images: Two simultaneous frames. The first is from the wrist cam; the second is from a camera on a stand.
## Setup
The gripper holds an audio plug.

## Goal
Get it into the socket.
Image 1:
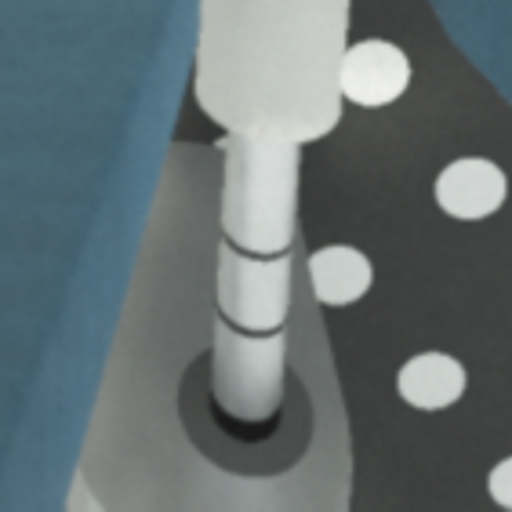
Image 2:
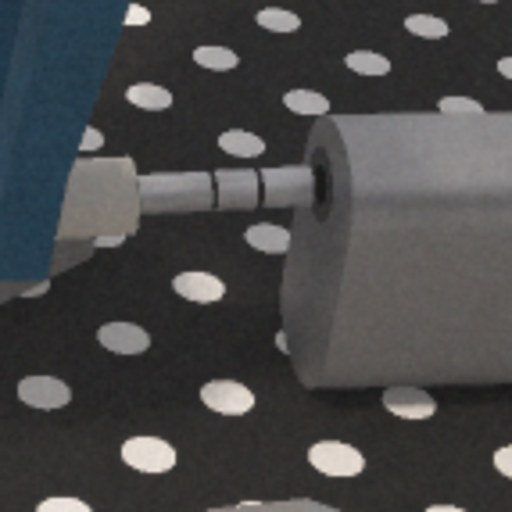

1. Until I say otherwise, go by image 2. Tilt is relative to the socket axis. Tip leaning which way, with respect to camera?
Toward the camera.

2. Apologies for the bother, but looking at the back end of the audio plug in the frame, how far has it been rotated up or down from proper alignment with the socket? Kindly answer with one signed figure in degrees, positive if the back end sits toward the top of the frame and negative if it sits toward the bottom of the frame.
-2°

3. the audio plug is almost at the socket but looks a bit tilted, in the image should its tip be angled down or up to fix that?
its tip should be angled down.

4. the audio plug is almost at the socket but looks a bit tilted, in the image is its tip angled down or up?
its tip is angled up.
